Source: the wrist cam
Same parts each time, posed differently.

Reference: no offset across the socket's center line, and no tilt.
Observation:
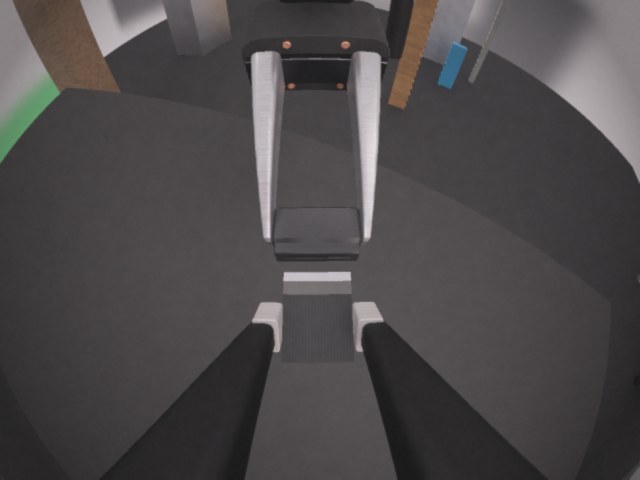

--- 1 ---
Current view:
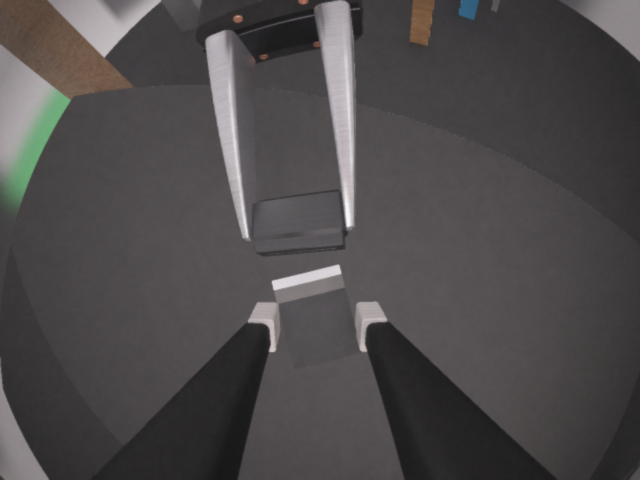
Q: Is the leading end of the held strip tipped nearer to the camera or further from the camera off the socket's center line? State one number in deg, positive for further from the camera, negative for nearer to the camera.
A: -0.9
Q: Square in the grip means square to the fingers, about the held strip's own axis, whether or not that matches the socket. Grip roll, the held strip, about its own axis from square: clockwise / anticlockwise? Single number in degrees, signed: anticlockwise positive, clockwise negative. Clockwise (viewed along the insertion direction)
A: -0.4
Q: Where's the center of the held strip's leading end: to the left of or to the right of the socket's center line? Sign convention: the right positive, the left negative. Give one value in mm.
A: 2
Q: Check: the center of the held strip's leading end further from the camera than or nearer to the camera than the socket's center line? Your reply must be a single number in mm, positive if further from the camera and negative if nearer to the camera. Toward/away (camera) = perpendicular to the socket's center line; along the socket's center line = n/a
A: 2
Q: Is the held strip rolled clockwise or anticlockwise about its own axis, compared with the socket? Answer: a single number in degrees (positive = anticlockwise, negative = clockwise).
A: -12.4
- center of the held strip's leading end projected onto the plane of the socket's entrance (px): (304, 252)
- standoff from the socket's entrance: 9 mm

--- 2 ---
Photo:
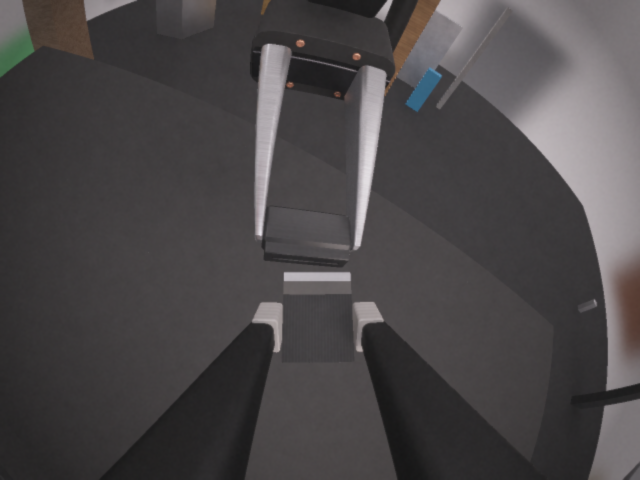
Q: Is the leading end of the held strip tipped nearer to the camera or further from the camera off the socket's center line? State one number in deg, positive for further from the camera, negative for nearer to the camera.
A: 1.3
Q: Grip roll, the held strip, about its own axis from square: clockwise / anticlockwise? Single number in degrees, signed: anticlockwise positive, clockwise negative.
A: 0.0
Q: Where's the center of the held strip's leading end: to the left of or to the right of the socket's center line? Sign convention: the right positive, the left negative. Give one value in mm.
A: 5
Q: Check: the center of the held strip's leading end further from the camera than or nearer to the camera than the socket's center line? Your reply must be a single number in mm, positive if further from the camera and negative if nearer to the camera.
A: 1
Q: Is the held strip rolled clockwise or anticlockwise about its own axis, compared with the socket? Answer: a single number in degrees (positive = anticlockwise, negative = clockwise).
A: 13.9
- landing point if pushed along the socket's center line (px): (317, 261)
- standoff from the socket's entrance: 5 mm

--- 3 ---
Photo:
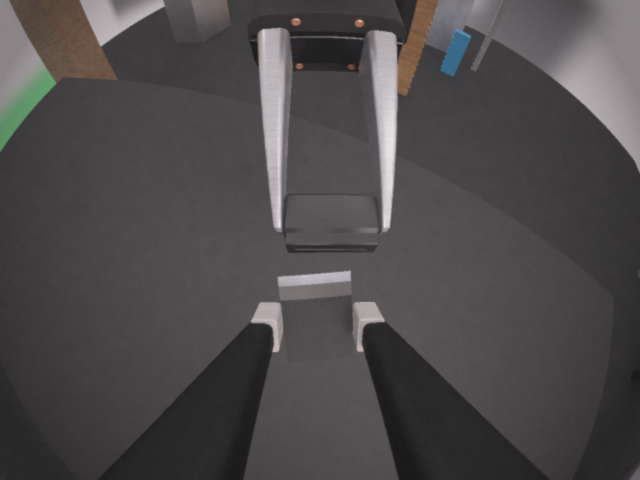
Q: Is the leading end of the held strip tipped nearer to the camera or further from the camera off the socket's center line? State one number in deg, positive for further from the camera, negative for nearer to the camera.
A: -25.9
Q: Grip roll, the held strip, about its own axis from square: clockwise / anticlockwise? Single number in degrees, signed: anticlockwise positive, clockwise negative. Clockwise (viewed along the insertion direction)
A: -1.0
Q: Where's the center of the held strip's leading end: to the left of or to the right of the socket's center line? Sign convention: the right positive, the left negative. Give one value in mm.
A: -8
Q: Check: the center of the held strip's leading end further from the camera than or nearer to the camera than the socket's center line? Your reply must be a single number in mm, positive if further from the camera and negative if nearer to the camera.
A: 0
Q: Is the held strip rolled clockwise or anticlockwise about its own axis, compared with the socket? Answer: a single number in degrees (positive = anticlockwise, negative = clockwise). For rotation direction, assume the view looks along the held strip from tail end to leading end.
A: 0.0
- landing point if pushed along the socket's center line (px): (313, 249)
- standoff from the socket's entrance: 11 mm

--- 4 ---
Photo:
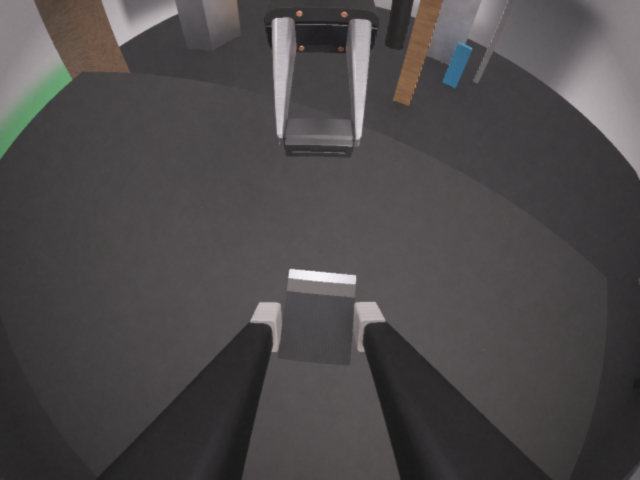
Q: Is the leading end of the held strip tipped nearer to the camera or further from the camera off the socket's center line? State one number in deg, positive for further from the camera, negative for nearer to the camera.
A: 0.0
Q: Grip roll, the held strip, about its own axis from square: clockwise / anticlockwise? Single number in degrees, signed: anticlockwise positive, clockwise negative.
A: 0.0
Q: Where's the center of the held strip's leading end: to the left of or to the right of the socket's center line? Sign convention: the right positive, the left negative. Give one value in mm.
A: 3
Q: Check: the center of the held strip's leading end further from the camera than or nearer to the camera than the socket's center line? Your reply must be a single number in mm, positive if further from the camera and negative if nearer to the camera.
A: 5
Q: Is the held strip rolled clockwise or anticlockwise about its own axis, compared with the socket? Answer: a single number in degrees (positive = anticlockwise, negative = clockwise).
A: 0.0
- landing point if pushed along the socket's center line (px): (324, 157)
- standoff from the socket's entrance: 70 mm

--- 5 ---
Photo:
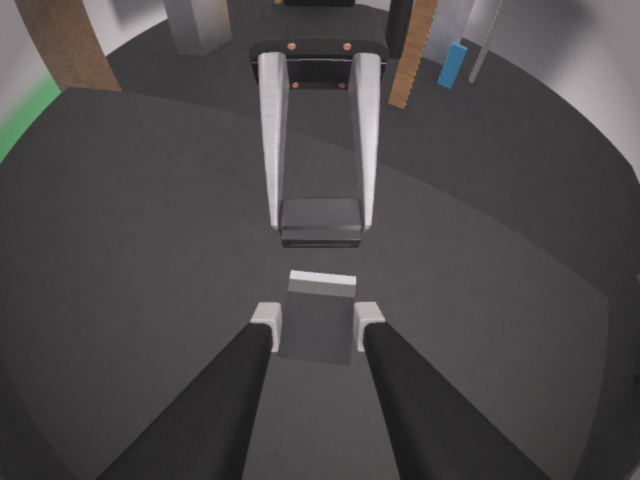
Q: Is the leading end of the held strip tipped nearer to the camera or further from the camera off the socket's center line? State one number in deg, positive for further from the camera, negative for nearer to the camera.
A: 6.2
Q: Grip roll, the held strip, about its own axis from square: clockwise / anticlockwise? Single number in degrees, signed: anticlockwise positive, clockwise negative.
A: 1.4
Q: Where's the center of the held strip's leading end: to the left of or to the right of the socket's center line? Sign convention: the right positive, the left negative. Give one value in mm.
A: 1
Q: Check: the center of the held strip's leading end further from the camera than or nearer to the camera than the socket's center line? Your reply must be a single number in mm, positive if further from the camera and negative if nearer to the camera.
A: -2
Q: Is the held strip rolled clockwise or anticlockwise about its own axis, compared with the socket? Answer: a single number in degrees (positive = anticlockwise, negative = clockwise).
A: 1.7
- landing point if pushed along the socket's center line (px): (322, 242)
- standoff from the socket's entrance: 16 mm

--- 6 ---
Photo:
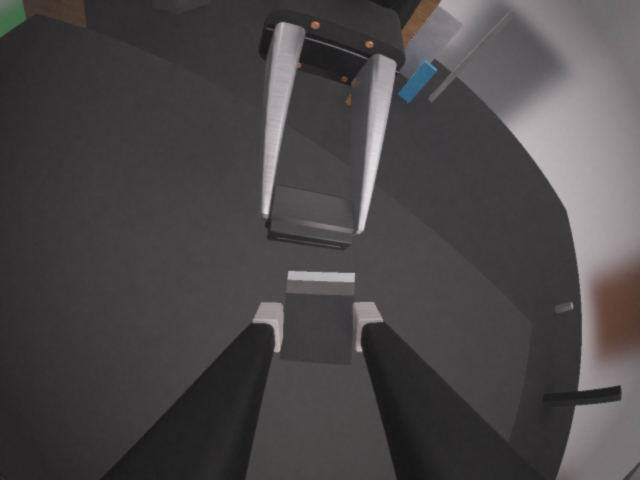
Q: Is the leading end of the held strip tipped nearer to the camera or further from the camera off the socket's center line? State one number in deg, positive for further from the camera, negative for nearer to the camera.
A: 1.1
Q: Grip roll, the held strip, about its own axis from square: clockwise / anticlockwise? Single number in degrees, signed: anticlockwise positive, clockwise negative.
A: 7.1
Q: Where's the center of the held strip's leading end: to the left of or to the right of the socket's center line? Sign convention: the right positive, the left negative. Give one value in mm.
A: 5
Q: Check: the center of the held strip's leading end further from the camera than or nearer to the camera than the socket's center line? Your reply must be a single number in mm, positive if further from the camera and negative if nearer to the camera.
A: 3
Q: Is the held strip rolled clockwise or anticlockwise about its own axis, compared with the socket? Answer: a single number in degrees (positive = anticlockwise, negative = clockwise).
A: 26.3
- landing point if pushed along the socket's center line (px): (321, 244)
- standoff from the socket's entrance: 13 mm

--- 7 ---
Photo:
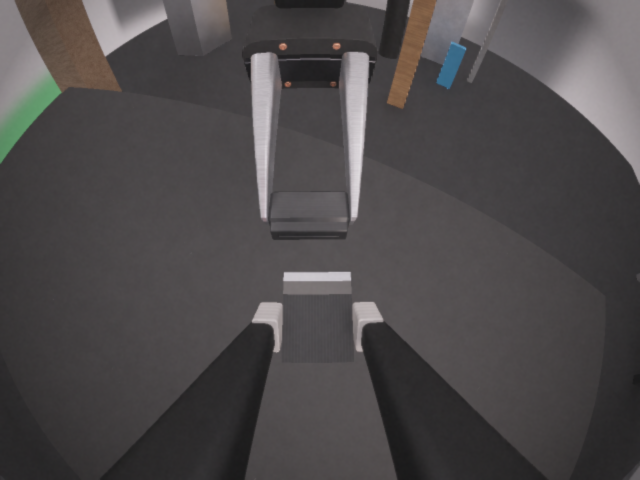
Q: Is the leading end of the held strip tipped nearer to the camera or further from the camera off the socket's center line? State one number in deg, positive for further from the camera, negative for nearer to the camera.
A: 0.0
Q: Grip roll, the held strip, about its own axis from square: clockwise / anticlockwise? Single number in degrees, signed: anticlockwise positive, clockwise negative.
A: 0.0
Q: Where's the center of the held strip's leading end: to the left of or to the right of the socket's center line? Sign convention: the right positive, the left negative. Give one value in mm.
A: 4
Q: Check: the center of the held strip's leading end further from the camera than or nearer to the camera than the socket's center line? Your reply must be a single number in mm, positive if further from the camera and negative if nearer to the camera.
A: -7
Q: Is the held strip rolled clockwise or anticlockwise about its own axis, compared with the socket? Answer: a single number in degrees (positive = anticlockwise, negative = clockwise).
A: 0.0
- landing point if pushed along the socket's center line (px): (316, 229)
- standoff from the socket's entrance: 22 mm
